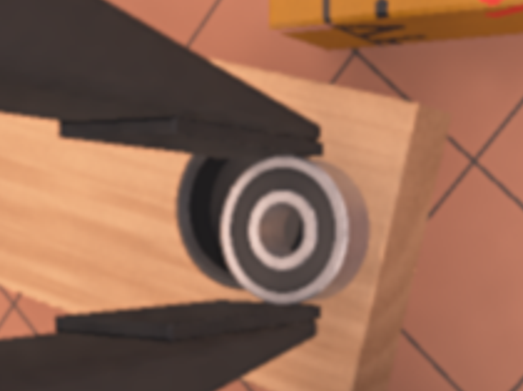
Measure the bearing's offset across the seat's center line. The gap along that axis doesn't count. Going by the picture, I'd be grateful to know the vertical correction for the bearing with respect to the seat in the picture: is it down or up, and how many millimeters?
Up, 3 mm
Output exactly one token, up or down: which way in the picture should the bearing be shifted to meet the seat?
up
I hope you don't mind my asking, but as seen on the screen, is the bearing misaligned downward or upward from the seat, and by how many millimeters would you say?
Downward, 3 mm
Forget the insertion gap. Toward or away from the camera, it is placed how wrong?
Too much toward the camera
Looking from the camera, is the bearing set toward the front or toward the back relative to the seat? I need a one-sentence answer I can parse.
It is set toward the front.
